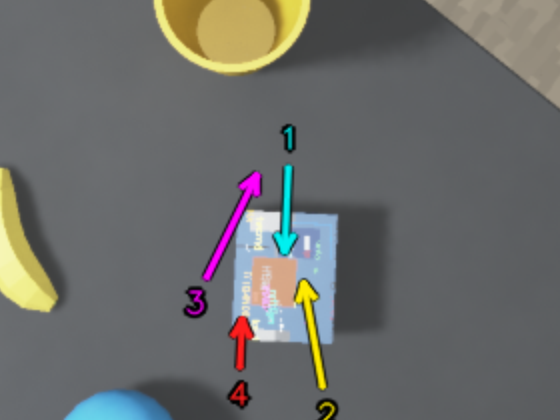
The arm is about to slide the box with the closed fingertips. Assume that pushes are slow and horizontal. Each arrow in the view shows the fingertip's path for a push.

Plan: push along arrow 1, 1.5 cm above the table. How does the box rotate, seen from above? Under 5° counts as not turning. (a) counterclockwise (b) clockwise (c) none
c
